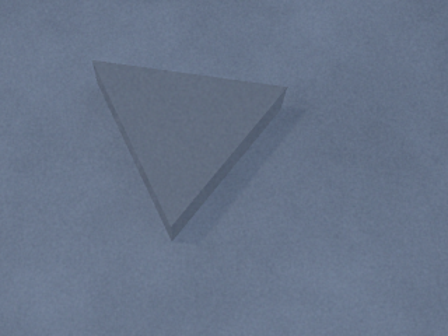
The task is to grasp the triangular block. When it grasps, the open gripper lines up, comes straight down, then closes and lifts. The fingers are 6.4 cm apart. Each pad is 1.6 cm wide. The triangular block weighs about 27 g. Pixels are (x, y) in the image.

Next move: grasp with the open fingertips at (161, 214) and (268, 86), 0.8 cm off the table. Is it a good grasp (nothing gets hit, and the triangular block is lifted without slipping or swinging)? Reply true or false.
false
